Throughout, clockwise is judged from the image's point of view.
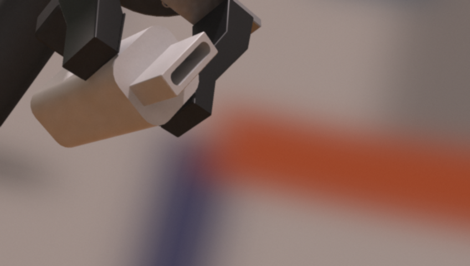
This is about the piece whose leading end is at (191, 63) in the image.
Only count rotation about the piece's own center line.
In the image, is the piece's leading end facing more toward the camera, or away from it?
toward
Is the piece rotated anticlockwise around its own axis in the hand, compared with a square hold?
no
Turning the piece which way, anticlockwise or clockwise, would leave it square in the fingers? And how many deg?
anticlockwise, 22.1°
